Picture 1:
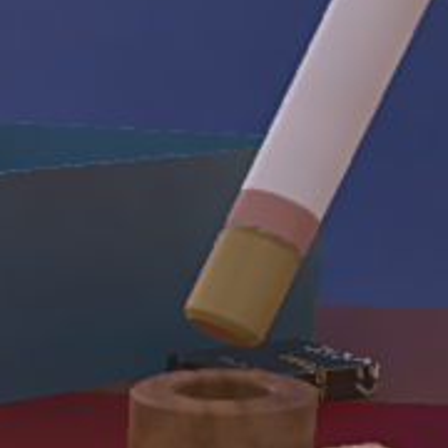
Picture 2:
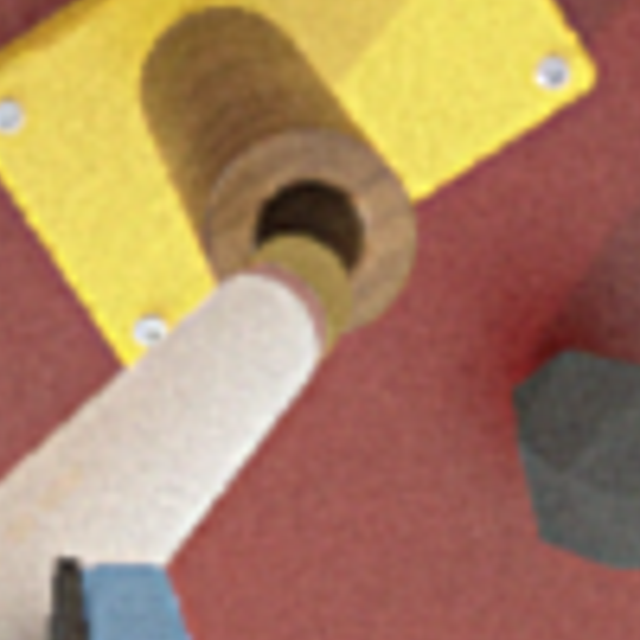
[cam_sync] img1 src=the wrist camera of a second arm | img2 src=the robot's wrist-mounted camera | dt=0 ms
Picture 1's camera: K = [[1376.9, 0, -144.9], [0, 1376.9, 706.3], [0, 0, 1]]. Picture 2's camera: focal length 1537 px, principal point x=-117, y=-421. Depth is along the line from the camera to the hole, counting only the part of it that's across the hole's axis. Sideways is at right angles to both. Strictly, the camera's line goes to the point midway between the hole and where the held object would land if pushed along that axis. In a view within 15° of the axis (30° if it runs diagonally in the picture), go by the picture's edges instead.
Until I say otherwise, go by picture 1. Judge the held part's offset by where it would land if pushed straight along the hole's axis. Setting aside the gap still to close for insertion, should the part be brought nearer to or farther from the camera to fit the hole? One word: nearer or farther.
nearer

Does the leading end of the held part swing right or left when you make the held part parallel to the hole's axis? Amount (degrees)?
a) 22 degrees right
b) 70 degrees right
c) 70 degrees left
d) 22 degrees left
a

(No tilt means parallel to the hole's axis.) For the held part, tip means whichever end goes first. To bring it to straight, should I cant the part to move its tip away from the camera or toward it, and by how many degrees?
Tip away from the camera, 22°

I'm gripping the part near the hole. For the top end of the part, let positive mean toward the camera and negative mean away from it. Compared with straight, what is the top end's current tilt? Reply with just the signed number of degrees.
-22
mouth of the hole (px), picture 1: x=223, y=388
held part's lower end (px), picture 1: x=219, y=332
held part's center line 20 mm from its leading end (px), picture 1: x=291, y=184
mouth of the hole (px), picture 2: x=311, y=236
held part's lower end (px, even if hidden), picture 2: x=301, y=289
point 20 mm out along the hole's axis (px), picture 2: x=369, y=334
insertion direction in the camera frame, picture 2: [0.00, -0.04, 1.00]
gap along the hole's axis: 6.3 mm
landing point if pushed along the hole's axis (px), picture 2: x=285, y=259
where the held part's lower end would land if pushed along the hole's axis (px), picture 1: x=215, y=382

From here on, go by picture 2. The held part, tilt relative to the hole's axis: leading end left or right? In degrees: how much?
19 degrees right

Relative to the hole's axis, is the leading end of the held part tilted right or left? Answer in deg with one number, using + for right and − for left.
19
